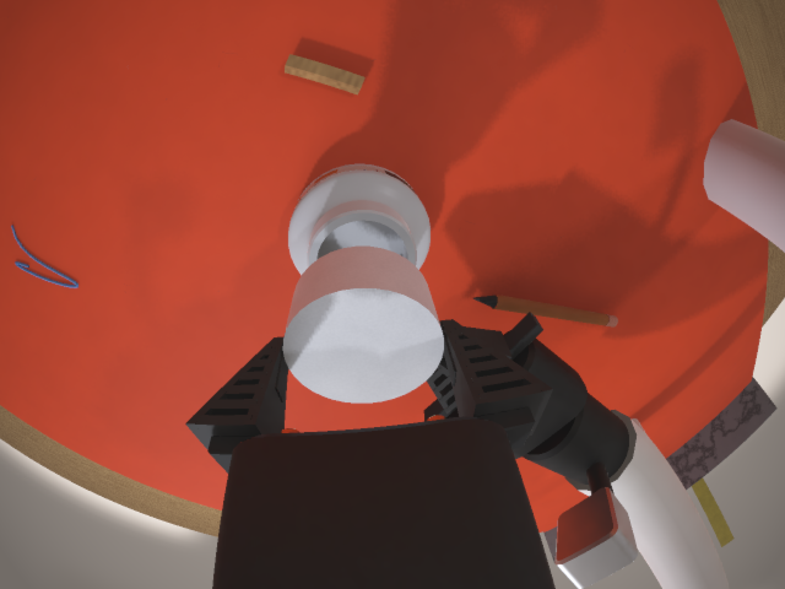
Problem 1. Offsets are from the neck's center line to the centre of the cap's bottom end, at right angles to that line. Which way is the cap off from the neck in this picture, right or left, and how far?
Left, 2.4 mm

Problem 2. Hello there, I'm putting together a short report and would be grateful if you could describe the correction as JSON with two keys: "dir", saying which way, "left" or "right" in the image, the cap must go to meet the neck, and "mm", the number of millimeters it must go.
{"dir": "right", "mm": 2.4}

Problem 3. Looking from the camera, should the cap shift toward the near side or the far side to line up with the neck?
Near side

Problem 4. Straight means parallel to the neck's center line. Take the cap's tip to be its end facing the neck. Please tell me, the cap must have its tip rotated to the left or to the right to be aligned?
To the left.

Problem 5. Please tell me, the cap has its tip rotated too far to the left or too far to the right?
Too far to the right.
